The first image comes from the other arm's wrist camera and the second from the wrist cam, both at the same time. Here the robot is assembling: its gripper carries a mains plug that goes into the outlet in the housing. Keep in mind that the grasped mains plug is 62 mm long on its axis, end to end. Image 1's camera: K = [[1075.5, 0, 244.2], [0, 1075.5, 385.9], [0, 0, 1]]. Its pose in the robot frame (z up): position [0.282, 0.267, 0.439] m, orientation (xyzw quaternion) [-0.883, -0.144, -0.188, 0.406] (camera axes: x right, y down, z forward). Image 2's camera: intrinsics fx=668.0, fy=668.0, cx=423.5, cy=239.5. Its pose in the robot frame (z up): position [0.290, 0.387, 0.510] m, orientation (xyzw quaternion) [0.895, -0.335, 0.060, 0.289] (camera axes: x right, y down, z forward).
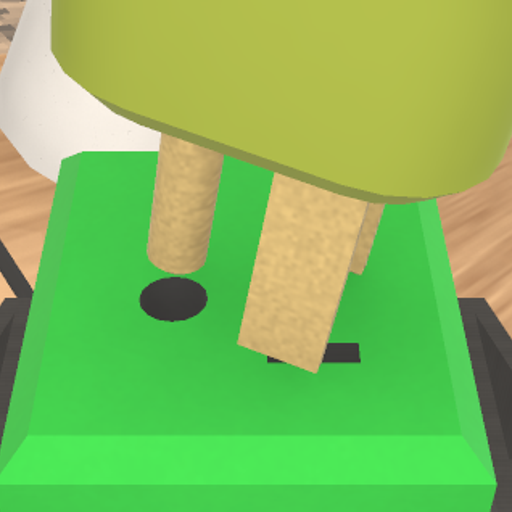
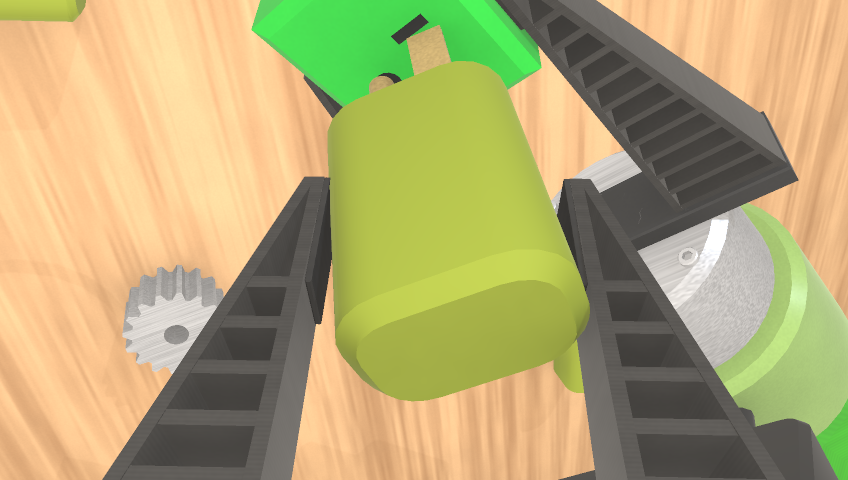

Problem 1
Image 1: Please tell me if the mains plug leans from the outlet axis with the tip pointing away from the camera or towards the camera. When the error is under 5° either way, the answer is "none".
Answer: none
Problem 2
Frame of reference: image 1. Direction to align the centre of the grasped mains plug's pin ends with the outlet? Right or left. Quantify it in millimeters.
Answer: right, 0.2 mm
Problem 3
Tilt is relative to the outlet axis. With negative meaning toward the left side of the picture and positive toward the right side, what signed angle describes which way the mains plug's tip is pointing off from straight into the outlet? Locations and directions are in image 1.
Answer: -9°
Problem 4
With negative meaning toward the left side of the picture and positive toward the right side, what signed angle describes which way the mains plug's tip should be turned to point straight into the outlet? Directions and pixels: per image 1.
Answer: +9°
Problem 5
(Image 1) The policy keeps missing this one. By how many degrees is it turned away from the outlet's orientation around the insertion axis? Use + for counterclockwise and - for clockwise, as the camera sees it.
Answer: -20°
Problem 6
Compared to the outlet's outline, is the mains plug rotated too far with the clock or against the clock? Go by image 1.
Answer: with
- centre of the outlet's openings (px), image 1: (246, 298)
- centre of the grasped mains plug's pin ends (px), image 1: (243, 283)
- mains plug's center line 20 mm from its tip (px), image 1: (291, 58)
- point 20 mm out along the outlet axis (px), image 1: (246, 72)
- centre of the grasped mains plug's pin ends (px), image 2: (410, 73)
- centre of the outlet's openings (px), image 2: (411, 68)
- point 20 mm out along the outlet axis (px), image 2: (409, 140)
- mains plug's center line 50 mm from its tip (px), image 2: (452, 272)
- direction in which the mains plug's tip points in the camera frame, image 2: [-0.13, -0.70, 0.70]
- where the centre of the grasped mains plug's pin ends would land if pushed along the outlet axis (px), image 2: (410, 68)
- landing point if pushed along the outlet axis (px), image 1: (243, 298)
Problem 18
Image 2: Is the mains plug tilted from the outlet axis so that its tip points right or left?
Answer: left
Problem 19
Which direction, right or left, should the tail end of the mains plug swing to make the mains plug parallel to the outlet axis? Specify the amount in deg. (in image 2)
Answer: left, 8°
